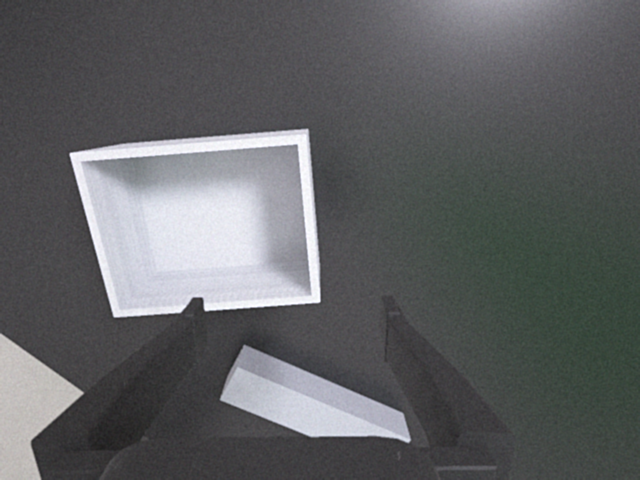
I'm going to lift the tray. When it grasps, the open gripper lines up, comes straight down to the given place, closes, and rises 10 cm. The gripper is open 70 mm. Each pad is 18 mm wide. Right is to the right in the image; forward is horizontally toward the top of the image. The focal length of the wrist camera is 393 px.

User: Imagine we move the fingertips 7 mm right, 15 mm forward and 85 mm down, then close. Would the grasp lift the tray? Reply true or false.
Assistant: true

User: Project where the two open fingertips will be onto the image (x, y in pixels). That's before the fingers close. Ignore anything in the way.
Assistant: (252, 226) and (370, 225)

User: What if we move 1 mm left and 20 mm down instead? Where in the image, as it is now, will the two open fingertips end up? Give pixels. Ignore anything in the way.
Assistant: (216, 296) and (370, 295)

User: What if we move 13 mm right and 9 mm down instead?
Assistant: (242, 309) and (406, 307)

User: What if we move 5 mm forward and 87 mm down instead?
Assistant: (243, 240) and (358, 240)

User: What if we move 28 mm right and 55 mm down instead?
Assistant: (285, 267) and (415, 266)

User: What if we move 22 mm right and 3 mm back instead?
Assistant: (262, 327) and (434, 325)

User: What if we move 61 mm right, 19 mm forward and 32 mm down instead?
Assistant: (351, 249) and (501, 248)
